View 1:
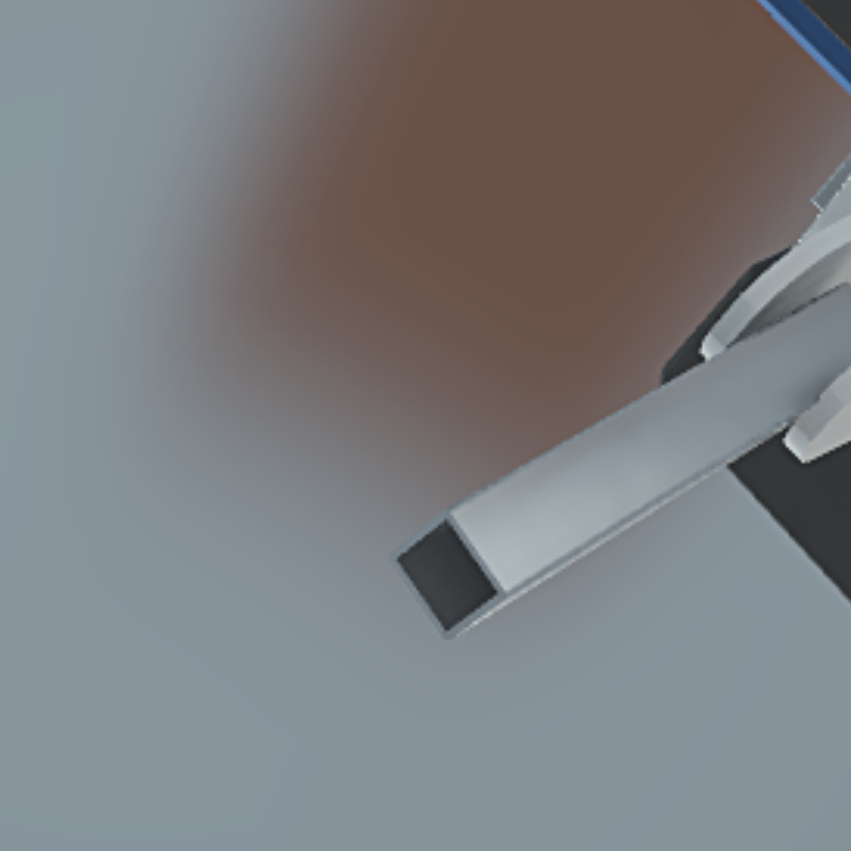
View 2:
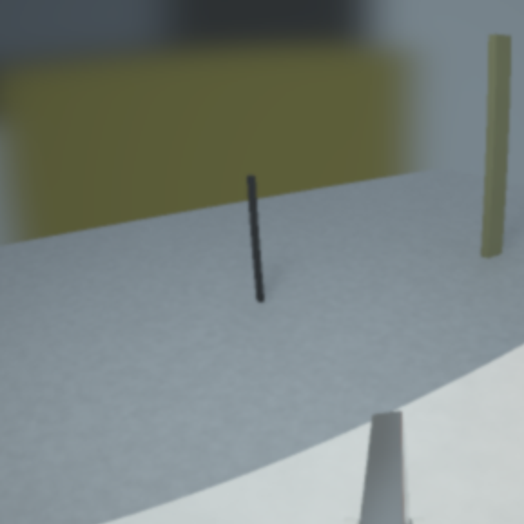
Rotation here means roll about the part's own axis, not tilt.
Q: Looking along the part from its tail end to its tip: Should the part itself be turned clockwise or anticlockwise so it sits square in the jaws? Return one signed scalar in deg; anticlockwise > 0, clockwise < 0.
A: -9

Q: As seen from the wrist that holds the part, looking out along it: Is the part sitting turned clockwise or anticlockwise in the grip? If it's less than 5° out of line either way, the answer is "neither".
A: Anticlockwise

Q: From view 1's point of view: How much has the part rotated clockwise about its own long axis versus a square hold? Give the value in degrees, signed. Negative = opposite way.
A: +9
